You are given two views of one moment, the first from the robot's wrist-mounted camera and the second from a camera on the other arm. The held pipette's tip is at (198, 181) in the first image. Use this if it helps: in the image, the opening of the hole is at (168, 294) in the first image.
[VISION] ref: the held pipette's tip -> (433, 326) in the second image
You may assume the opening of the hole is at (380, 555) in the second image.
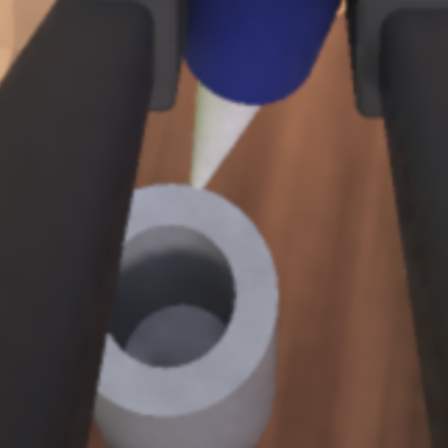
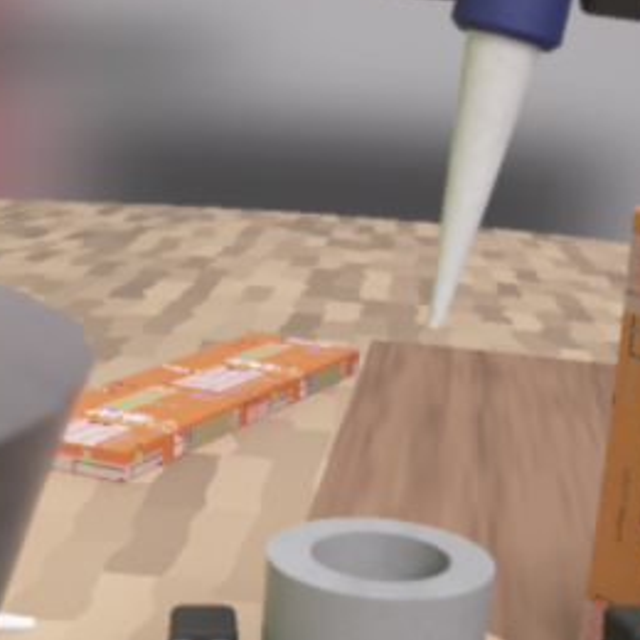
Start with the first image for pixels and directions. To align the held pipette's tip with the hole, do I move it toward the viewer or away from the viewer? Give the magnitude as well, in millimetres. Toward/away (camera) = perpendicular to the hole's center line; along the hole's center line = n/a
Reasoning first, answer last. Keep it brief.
The first image: bottom at (198, 181), hole at (168, 294)
The second image: bottom at (433, 326), hole at (380, 555)
Let g be the gap along the axis, d the offset away from the first image's camera, and s the offset to the right in the first image
s ≈ 5.0 mm
In the first image it looks 10.1 mm out along the axis: 0.29 g + 0.96 d - 0.05 s = 10.1
In the second image it looks 25.7 mm out along the axis: 0.94 g + 0.32 d + 0.11 s = 25.7
Solving: g = 25.7 mm, d = 3.0 mm
Answer: 3.0 mm toward
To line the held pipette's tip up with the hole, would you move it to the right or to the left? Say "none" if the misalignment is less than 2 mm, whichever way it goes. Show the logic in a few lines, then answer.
Bottom at (198, 181), hole at (168, 294)
Gap along the axis ≈ 25.7 mm
Pushed straight in, it lands at (206, 260)
Its miss has a component of 42.1 px to the right
Scale that way ≈ 8.41 px/mm
Offset = 42.1 / 8.41 = 5.0 mm
Answer: left
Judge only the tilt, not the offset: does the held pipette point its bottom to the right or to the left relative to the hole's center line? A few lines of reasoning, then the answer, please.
Bottom at (198, 181)
30 mm back along its center line: (242, 56)
If it were straight, that would be at (186, 57)
The difference has a component of 55.7 px to the right
At about 11.18 px/mm, that's 55.7 / 11.18 = 5.0 mm
Its rear end leans asin(5.0 / 30) = 10° that way, so its bottom points to the left
Answer: left
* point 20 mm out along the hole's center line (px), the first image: (158, 236)
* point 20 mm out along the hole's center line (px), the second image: (395, 383)
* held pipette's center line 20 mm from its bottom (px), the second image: (477, 151)
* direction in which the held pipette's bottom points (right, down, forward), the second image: [-0.21, 0.91, 0.36]
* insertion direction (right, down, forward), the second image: [-0.04, 0.92, 0.38]
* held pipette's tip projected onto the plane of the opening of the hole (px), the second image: (413, 545)
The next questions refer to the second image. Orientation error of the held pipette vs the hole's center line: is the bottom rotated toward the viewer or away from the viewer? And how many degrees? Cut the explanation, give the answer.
2 degrees toward
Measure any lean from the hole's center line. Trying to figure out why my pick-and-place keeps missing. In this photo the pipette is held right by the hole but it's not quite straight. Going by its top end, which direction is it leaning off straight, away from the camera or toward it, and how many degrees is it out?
Away from the camera, 2°
